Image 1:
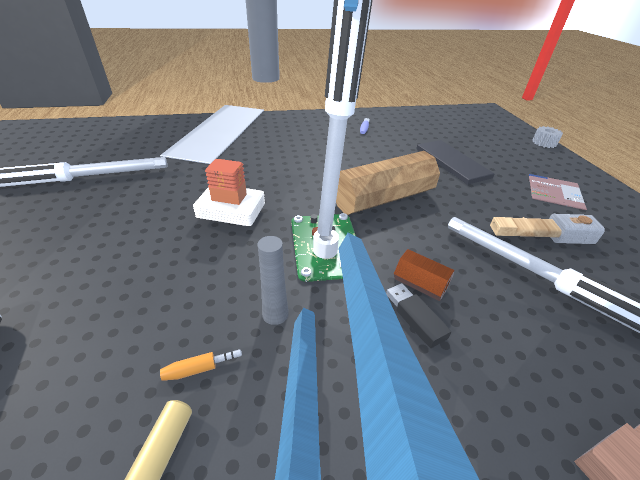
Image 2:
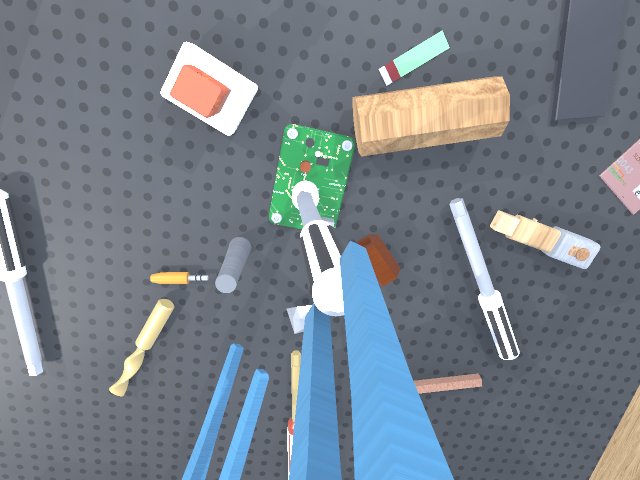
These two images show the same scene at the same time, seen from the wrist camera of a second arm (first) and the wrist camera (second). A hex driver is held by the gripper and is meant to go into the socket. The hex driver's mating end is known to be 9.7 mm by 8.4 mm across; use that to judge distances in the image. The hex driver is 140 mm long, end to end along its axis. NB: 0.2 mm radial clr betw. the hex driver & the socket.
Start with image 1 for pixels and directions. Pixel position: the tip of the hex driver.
(324, 233)

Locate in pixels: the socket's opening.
(326, 236)

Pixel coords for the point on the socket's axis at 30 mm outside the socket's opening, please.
(328, 199)

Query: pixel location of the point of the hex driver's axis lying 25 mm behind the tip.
(328, 201)

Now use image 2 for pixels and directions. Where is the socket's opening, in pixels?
(305, 198)

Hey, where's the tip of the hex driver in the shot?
(303, 197)

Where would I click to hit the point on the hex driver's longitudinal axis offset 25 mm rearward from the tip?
(307, 207)

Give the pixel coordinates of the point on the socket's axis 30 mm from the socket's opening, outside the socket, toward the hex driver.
(305, 212)

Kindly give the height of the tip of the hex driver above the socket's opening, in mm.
2.3

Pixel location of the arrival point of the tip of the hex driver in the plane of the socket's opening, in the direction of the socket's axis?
(303, 196)

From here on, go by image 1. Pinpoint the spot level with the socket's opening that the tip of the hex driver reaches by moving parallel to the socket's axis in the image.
(324, 235)

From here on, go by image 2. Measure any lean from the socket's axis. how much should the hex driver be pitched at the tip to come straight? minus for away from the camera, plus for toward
+3.2°

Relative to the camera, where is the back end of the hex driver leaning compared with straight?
Toward the camera

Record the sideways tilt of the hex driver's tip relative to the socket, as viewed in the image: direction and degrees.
Left, 4.7°

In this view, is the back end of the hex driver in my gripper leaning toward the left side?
No

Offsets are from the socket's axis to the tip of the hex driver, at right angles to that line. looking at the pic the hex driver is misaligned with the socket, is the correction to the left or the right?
to the right

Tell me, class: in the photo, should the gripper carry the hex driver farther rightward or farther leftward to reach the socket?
It should carry it farther rightward.
